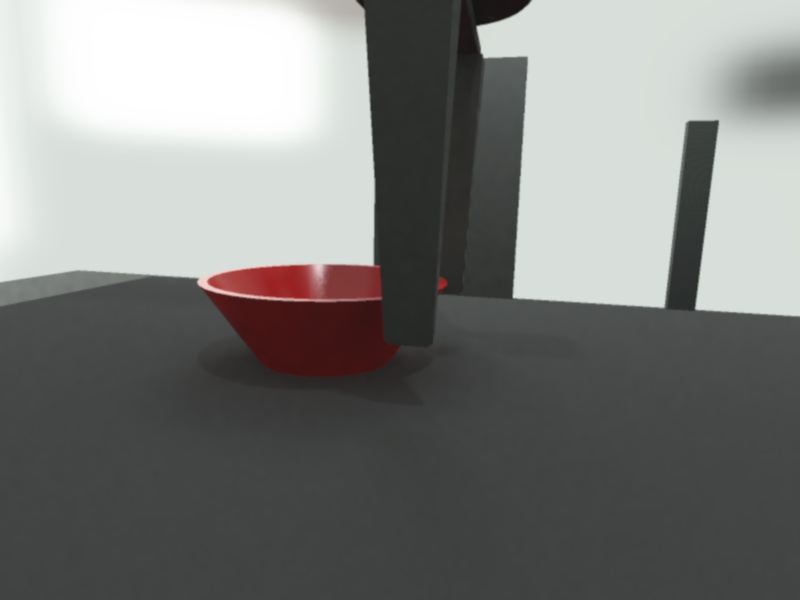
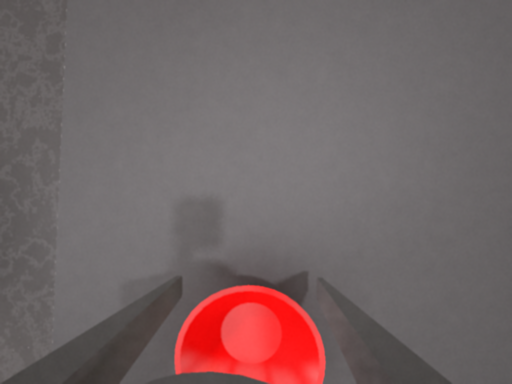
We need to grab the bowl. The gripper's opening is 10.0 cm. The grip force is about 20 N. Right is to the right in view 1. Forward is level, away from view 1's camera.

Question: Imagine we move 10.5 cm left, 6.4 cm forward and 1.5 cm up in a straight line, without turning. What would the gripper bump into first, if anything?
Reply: The bowl
